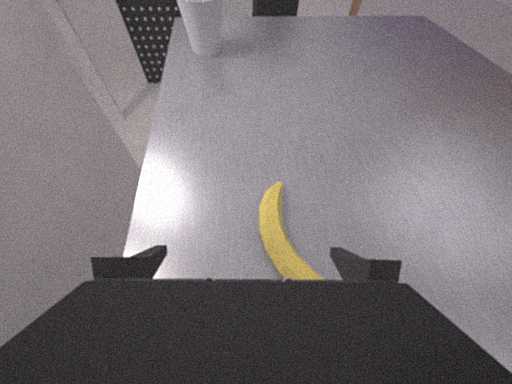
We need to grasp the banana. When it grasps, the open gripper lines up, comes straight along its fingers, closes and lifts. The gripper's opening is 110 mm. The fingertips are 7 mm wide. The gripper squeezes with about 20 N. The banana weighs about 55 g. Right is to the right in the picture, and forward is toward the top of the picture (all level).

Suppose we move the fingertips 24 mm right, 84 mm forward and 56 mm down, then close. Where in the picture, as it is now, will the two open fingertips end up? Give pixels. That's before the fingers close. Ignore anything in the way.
[222, 192] and [320, 193]

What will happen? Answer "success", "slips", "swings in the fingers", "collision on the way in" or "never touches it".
never touches it

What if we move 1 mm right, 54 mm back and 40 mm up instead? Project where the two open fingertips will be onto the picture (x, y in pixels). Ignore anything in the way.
[103, 354] and [393, 354]

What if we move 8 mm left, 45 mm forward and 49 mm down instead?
[185, 220] and [297, 221]
